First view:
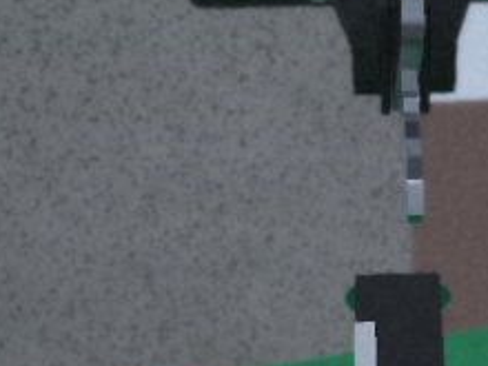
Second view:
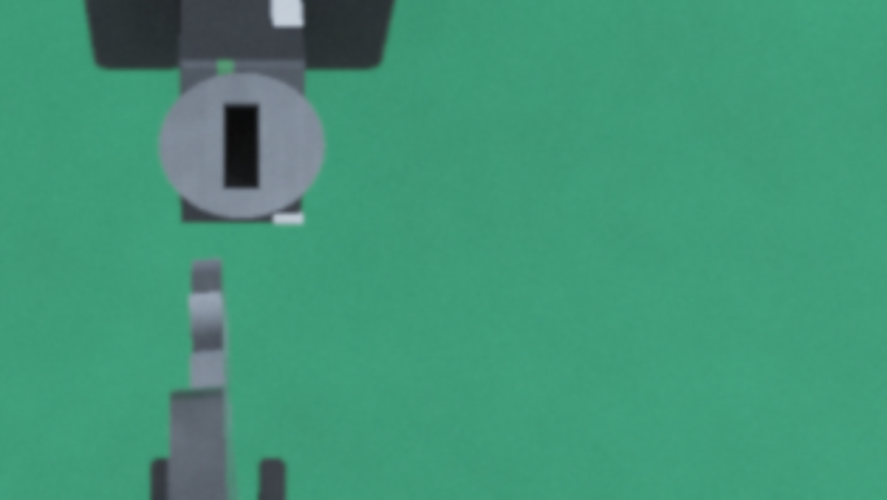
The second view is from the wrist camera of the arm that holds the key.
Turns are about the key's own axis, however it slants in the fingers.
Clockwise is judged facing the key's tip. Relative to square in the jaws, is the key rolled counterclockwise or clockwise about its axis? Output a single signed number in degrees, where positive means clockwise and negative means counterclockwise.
5
